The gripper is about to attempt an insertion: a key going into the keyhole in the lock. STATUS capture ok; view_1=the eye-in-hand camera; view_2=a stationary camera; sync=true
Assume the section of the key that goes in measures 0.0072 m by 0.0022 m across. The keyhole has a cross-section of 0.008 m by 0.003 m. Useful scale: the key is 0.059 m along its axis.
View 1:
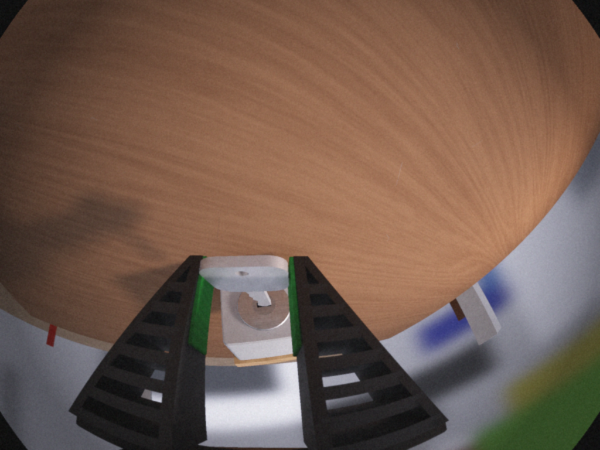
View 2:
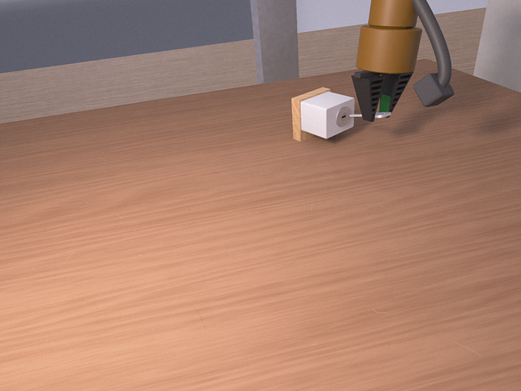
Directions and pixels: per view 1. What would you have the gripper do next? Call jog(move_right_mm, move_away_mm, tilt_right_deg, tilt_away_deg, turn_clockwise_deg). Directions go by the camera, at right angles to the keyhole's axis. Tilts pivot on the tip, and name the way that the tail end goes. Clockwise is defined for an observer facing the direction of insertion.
jog(-0.3, 4.4, 6, 12, -7)
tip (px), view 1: [264, 303]
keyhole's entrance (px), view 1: [263, 304]
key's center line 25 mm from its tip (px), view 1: [257, 292]
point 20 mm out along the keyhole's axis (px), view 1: [262, 288]
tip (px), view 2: [349, 115]
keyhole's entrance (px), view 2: [343, 116]
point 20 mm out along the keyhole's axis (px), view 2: [354, 119]
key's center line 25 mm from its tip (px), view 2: [365, 115]
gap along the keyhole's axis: 11 mm
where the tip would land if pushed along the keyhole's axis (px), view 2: [343, 113]
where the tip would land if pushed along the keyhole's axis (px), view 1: [265, 311]

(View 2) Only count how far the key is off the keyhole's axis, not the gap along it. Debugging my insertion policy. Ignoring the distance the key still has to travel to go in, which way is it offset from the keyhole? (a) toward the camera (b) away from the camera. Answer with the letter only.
a

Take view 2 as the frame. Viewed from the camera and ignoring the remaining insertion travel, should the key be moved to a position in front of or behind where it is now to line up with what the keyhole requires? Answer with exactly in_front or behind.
behind
